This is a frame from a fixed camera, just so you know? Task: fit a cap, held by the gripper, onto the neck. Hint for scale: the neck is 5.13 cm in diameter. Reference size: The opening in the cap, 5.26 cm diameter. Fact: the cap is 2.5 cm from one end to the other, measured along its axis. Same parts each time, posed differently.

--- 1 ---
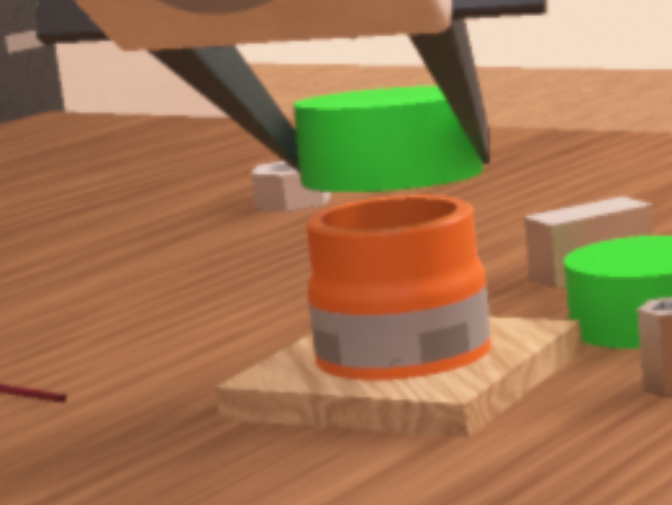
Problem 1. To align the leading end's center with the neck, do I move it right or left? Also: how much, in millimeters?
2.1 mm left
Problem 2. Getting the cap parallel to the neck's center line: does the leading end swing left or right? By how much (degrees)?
1° right
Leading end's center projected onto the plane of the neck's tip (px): (396, 217)
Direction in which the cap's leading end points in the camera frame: [0.07, 0.97, 0.22]
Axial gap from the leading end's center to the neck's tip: 12.3 mm

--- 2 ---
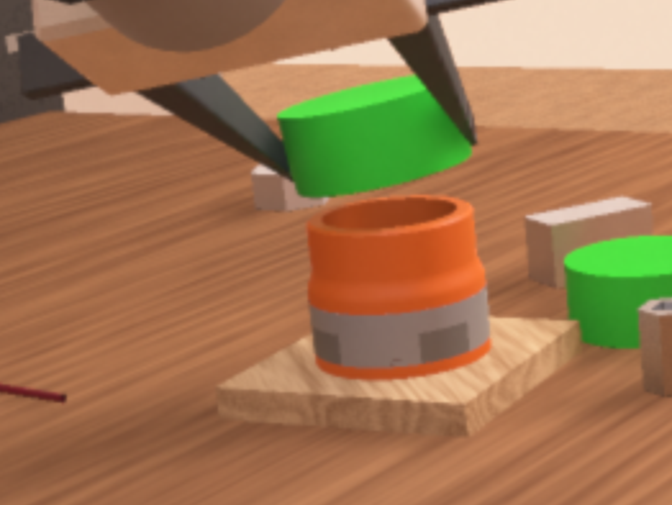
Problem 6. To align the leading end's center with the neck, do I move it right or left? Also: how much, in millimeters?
0.1 mm right
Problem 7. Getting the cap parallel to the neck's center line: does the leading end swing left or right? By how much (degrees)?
8° left
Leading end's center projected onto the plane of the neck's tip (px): (389, 212)
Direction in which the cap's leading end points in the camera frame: [0.21, 0.94, 0.26]
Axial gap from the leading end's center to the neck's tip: 12.6 mm

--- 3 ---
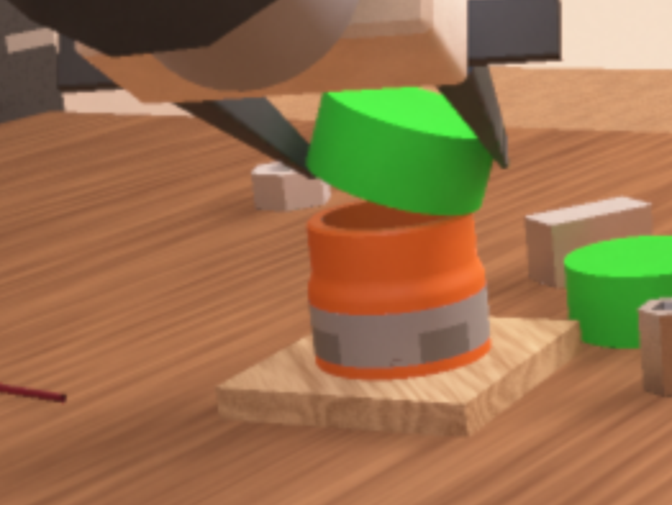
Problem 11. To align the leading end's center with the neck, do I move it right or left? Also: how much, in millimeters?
2.5 mm left
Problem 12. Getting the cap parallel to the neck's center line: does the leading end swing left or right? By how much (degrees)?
19° right
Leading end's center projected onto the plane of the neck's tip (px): (397, 212)
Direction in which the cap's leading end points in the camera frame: [-0.26, 0.91, 0.31]
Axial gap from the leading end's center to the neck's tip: 9.3 mm

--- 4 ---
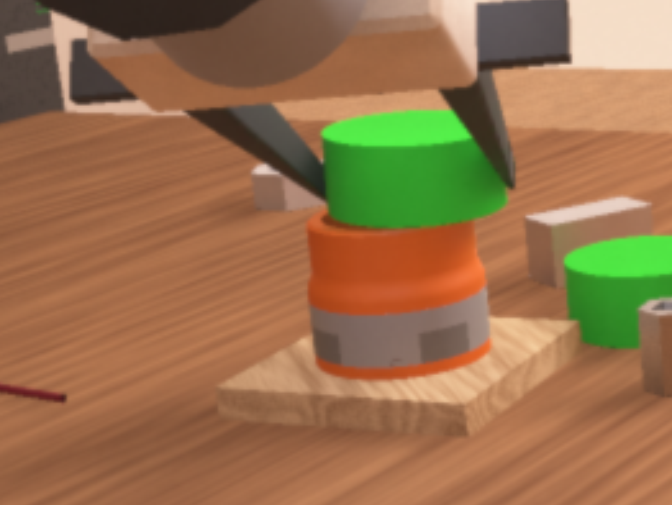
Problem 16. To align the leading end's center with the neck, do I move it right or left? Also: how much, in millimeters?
8.9 mm left
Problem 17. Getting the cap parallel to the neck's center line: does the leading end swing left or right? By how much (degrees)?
2° right
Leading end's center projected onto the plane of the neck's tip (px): (418, 211)
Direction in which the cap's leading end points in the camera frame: [0.04, 0.95, 0.30]
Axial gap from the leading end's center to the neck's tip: 1.7 mm

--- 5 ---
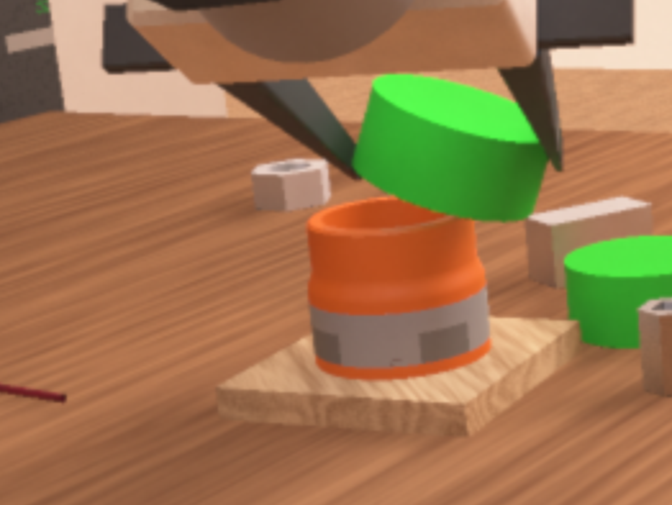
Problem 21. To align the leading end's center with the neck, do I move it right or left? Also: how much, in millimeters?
16.9 mm left
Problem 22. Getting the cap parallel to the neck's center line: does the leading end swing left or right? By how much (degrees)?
20° right
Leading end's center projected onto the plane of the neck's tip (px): (447, 225)
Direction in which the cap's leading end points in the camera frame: [-0.28, 0.90, 0.32]
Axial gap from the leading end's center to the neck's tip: 12.0 mm

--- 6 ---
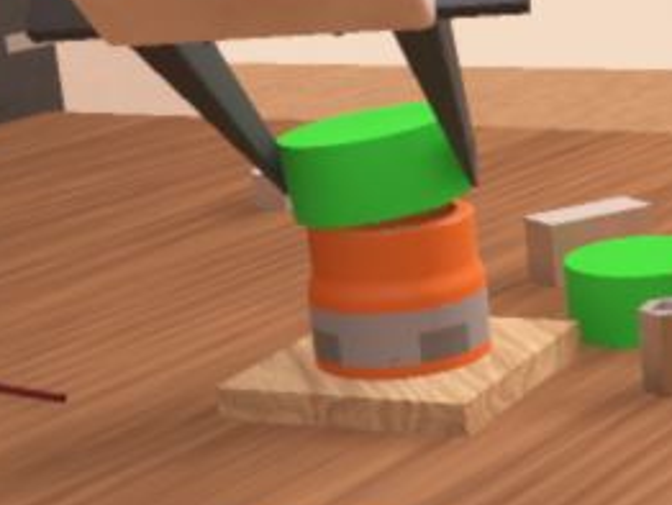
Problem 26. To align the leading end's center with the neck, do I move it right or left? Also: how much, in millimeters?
1.3 mm right
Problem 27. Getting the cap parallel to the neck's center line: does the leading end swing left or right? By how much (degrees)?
6° left
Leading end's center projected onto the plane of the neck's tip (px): (385, 216)
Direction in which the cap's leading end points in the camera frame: [0.17, 0.94, 0.28]
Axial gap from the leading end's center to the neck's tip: 4.6 mm

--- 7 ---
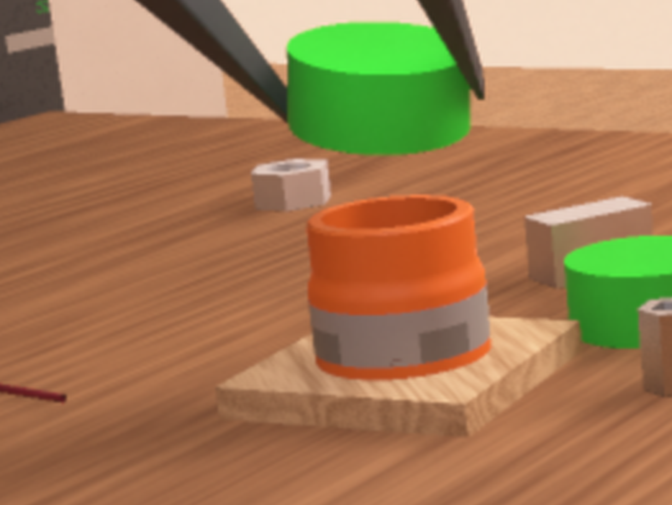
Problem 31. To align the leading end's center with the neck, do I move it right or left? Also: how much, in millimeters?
0.2 mm right
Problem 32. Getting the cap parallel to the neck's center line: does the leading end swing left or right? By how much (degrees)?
6° right
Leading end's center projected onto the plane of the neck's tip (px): (388, 212)
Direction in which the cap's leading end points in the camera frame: [-0.05, 0.91, 0.42]
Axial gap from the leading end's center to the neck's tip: 27.4 mm
